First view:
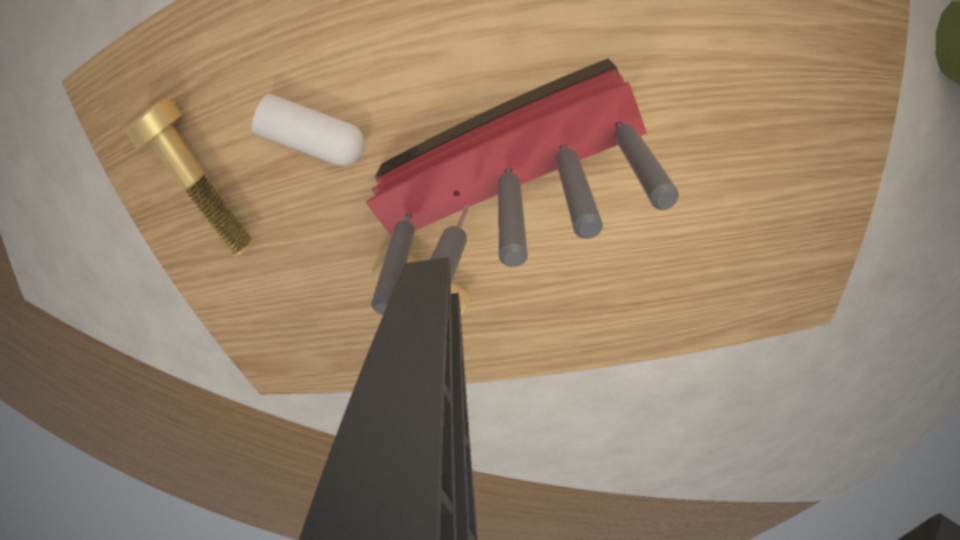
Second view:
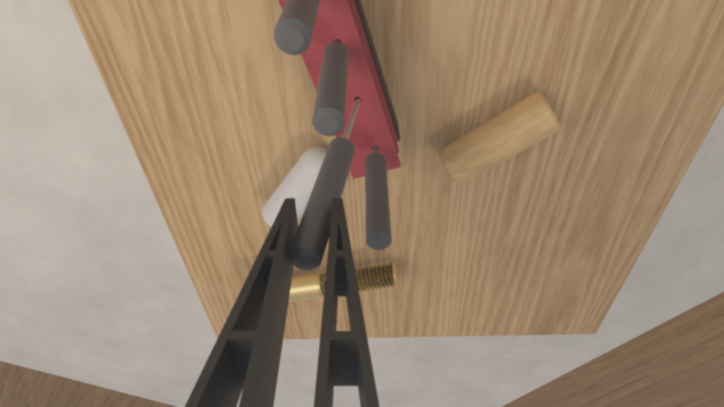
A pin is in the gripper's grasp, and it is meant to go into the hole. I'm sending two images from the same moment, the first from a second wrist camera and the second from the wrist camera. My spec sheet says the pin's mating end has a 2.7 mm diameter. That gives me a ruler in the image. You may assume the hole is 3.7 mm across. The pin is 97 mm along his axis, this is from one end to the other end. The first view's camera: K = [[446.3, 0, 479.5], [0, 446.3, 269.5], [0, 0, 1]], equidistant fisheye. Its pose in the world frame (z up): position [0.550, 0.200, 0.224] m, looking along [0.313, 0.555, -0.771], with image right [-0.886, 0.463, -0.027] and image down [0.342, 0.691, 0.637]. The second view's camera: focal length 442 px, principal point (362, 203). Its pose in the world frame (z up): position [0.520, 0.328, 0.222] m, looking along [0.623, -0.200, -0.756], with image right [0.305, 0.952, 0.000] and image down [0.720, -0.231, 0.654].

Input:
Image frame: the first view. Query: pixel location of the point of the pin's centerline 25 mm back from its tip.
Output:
(459, 225)

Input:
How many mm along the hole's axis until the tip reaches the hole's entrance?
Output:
11.5 mm

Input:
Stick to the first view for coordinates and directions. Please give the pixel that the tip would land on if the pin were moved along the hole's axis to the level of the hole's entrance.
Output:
(469, 193)

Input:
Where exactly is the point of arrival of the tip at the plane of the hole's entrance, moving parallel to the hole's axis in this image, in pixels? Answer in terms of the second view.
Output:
(359, 87)

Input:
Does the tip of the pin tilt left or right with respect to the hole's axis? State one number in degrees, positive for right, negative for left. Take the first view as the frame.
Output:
7

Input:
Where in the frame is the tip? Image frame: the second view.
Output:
(359, 98)

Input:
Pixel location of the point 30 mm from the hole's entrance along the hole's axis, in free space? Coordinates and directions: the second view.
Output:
(357, 132)

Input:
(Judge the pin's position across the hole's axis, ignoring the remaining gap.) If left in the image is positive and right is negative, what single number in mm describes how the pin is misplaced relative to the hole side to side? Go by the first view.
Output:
-6.8 mm

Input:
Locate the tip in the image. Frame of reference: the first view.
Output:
(468, 204)

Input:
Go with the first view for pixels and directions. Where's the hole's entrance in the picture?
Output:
(456, 193)

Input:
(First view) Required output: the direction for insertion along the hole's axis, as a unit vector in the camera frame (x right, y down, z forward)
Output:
[0.03, -0.64, 0.77]

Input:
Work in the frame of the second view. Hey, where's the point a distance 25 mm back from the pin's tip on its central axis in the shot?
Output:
(348, 129)

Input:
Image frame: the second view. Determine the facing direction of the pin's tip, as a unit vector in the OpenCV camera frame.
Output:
[0.18, -0.70, 0.69]

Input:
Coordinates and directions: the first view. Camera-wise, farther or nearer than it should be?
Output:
Nearer

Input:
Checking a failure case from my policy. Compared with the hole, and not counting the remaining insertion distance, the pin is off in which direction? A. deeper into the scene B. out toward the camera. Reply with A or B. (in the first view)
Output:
B

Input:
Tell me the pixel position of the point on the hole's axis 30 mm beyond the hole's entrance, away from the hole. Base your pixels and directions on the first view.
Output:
(451, 225)

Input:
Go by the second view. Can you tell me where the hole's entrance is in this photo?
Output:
(357, 99)

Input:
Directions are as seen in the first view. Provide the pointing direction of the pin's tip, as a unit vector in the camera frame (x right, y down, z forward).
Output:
[0.13, -0.50, 0.86]

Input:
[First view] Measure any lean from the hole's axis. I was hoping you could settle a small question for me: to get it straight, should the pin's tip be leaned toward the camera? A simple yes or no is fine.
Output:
Yes

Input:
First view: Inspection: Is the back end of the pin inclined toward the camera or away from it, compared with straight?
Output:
The back end is inclined 8° toward the camera.

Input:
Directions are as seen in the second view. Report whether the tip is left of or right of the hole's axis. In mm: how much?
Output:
0.6 mm right
